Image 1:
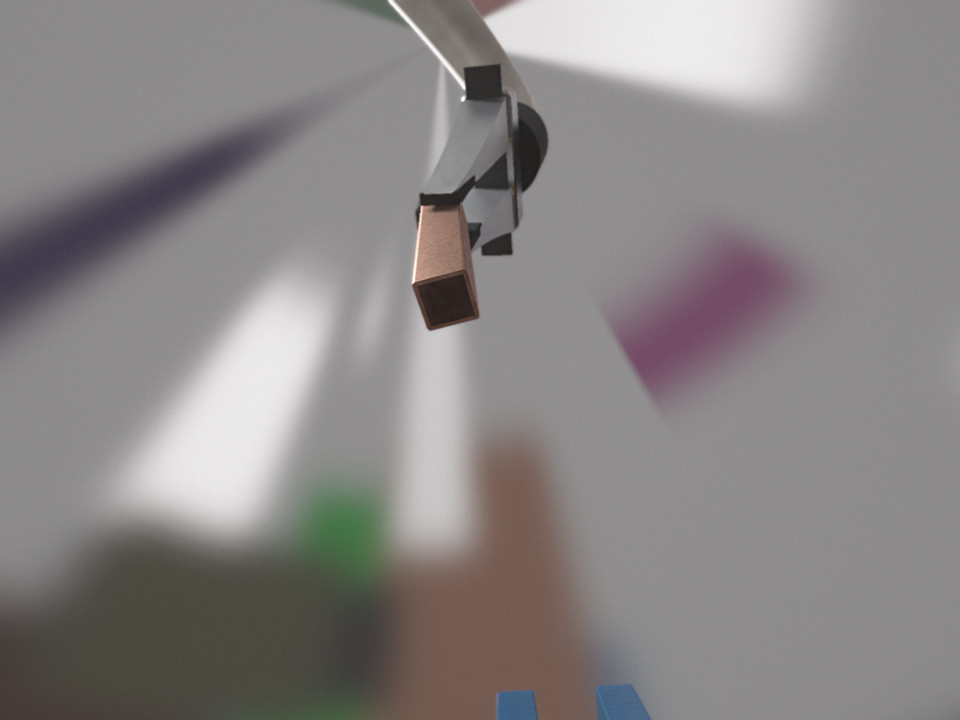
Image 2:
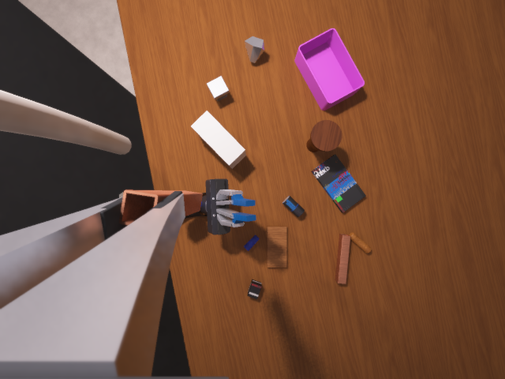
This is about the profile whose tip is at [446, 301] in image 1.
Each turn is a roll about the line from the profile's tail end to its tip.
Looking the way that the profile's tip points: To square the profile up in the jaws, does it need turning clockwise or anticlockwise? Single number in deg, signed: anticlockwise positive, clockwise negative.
8.8
